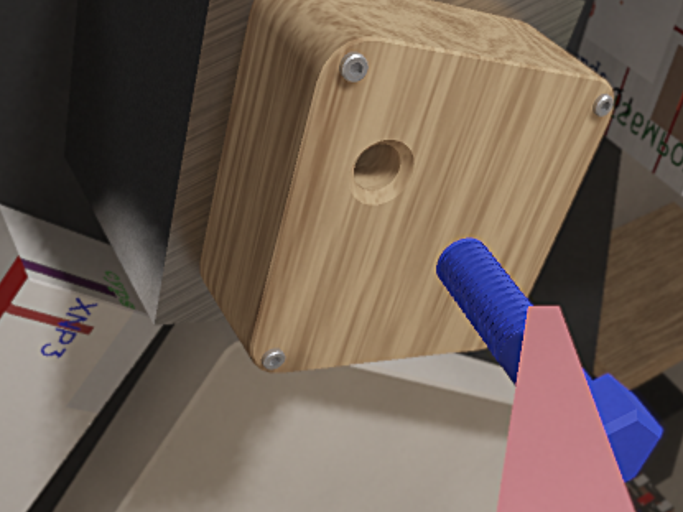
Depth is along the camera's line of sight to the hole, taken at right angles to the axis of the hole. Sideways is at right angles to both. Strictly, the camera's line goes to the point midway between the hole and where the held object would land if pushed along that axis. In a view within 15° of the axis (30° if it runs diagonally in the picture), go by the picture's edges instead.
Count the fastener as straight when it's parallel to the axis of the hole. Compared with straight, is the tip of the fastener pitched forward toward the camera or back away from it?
The tip is pitched back away from the camera.

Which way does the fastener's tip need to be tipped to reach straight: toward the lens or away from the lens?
Toward the lens, by 6°.

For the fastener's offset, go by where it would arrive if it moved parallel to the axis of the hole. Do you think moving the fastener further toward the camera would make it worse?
Yes

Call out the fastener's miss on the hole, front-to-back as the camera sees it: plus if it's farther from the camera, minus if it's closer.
-2.2 mm

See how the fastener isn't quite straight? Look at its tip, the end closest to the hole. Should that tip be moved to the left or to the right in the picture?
Left

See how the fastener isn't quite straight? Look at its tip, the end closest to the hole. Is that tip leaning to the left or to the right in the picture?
Right

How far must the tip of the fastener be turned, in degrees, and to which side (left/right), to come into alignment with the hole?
4 degrees, left
